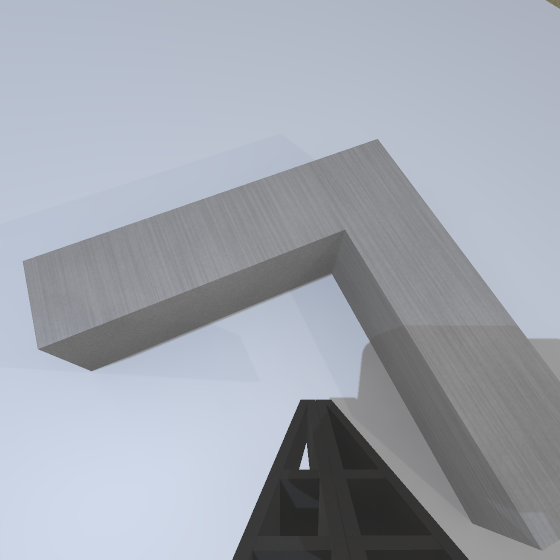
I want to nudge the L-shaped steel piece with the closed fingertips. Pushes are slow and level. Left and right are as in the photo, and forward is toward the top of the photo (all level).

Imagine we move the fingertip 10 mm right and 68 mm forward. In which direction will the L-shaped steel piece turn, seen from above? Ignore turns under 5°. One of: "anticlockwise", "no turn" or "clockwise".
no turn

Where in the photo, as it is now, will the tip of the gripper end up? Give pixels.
[336, 200]

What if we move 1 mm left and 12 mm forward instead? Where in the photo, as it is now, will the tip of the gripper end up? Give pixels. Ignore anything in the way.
[311, 371]
